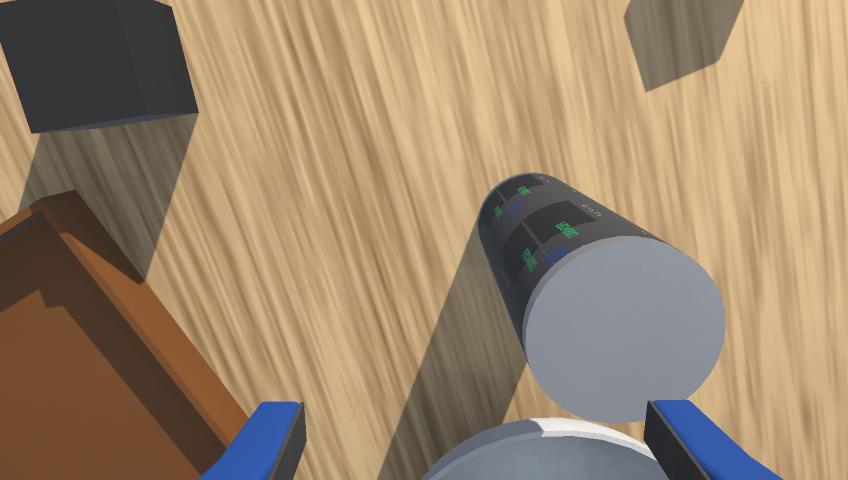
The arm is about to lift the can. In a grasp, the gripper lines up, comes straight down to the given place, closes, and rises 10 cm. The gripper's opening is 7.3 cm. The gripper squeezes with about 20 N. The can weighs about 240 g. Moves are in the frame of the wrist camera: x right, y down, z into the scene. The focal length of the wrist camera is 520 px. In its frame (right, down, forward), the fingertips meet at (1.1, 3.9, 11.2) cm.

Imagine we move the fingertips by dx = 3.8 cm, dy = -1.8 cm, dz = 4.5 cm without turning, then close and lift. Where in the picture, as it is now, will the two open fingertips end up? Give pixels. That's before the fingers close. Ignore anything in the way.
(464, 310) and (706, 308)

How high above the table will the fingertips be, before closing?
11.5 cm

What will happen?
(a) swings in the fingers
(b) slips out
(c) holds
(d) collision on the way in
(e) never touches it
c

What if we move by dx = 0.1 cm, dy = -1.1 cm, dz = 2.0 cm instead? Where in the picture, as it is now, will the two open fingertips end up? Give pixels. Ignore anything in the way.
(325, 348) and (613, 347)

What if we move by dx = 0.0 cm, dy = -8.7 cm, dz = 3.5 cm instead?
(333, 70) and (592, 68)
